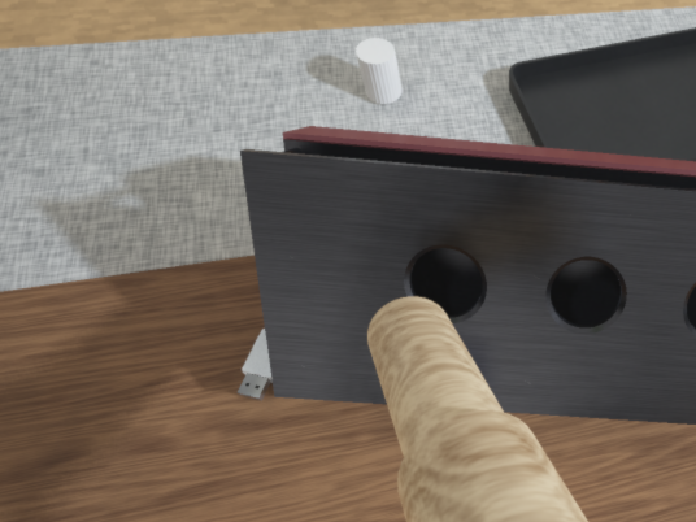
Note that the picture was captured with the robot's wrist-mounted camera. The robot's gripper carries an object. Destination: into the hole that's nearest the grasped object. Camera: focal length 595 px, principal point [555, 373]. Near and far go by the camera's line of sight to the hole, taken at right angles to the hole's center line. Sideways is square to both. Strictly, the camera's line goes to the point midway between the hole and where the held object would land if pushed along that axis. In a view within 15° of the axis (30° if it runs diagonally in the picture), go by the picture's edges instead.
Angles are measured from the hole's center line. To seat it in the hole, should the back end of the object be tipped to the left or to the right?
left
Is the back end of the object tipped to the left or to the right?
right
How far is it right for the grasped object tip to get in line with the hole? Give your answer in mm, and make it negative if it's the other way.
4.0
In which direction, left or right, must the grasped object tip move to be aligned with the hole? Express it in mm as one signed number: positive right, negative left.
4.0
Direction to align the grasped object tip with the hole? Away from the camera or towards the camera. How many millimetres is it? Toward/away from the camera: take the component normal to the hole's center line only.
4.7 mm towards
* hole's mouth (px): [445, 285]
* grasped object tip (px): [410, 334]
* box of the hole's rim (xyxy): [409, 249, 482, 319]
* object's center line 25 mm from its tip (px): [425, 369]
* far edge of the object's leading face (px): [395, 369]
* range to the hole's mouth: 26.2 cm
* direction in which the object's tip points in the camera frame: [-0.39, -0.50, 0.77]
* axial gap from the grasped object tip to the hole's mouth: 48.6 mm
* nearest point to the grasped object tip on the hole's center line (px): [426, 329]
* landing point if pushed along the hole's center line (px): [432, 290]
